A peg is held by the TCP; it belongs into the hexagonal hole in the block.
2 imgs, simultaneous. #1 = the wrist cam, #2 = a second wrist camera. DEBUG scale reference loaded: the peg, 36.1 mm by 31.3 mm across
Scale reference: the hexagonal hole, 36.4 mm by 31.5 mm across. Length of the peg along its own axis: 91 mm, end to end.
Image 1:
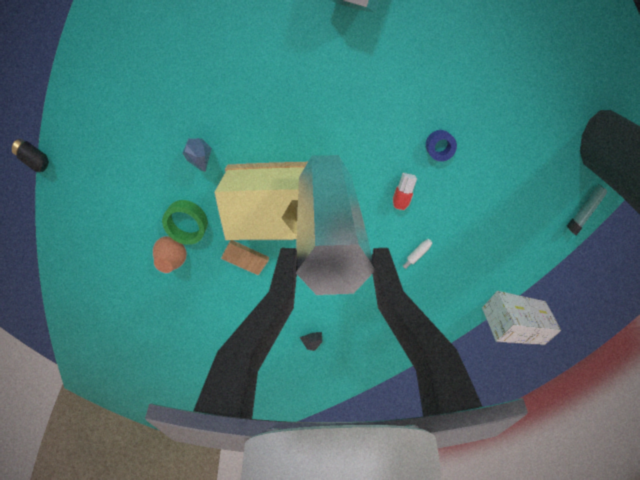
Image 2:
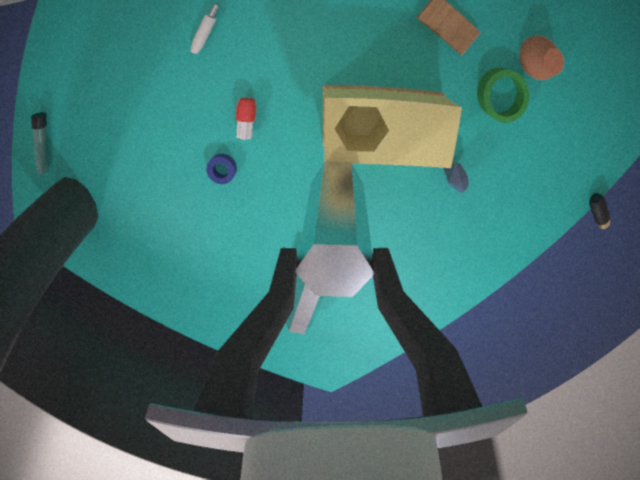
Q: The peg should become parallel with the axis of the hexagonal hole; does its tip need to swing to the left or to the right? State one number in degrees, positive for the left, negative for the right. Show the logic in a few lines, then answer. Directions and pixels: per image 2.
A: Tip at [337, 182]
50 mm back along its center line: [336, 222]
If it were straight, that would be at [339, 223]
The difference has a component of 2.8 px to the left
At about 1.79 px/mm, that's 2.8 / 1.79 = 1.6 mm
Its rear end leans asin(1.6 / 50) = 2° that way, so its tip points to the right
=> 2
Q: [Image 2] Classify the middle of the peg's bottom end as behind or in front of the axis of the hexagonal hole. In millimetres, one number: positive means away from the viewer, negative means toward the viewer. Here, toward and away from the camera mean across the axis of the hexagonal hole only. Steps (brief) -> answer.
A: Image 2: tip at [337, 182], hexagonal hole at [362, 129]
Image 1: tip at [325, 176], hexagonal hole at [304, 217]
Let g be the gap along the axis, d the offset away from image 2's camera, and s the offset to the right in image 2
s ≈ -22.1 mm
In image 2 it looks 29.9 mm out along the axis: 0.31 g + 0.94 d + 0.17 s = 29.9
In image 1 it looks -29.5 mm out along the axis: 0.56 g - 0.79 d + 0.22 s = -29.5
Solving: g = 4.4 mm, d = 34.3 mm
=> 34.3
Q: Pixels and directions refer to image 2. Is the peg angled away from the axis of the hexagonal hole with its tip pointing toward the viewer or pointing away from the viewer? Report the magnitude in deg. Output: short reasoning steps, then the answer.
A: If it were straight, the peg would be seen about 27° from end-on
It's seen about 26° from end-on
Its rear end leans 27 - 26 = 1° toward the viewer, so its tip points away from the viewer
=> 1 degree away
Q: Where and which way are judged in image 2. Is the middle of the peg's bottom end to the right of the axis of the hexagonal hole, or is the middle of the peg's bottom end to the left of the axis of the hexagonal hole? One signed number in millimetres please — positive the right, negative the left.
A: -22.1
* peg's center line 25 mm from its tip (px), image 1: [327, 194]
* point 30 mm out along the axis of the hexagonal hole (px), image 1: [303, 242]
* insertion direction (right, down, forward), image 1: [0.00, -0.62, 0.78]
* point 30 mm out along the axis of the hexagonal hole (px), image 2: [367, 144]
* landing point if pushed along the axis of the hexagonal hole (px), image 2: [337, 179]
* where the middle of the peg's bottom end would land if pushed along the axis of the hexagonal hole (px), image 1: [325, 173]
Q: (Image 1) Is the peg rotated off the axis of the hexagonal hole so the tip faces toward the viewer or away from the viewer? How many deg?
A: 1 degree toward
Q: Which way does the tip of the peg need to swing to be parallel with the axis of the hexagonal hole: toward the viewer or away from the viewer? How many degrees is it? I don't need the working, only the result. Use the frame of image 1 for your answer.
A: 1 degree away
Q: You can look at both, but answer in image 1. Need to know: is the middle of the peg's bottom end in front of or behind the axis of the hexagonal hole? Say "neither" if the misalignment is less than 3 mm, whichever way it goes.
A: in front
